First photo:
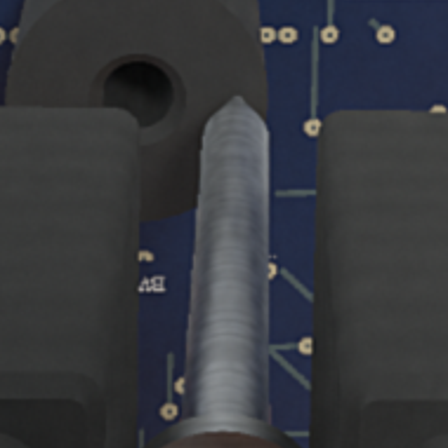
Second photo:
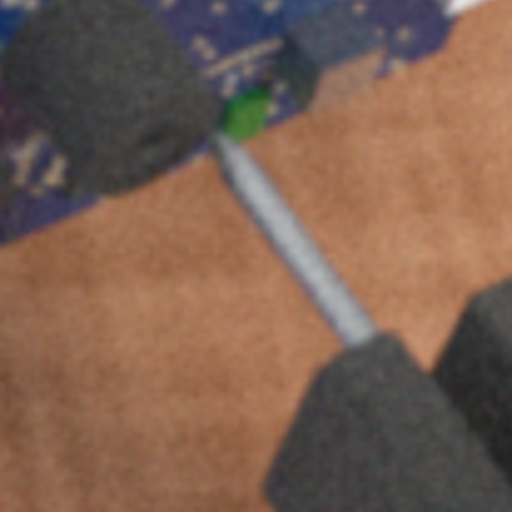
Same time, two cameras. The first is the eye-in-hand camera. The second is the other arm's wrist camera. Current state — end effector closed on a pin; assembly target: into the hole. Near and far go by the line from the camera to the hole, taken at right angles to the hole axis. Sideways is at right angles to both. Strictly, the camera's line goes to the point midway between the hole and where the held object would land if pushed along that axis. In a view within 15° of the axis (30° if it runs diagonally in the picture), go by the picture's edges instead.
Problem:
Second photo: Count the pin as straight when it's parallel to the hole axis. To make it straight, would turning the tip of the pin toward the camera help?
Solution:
Yes
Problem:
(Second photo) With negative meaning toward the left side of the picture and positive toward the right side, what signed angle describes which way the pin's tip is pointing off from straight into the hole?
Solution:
+1.6°
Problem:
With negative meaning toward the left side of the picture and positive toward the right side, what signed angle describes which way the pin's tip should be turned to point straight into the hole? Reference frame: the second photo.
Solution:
-1.6°
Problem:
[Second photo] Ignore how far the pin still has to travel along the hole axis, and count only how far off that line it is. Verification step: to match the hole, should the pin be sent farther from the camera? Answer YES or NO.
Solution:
NO
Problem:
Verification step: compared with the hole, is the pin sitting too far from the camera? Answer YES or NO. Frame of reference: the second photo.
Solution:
YES
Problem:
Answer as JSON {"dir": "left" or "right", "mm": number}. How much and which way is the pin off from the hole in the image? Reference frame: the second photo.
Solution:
{"dir": "right", "mm": 4.6}
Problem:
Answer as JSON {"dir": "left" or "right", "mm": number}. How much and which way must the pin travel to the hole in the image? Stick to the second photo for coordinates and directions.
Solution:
{"dir": "left", "mm": 4.6}
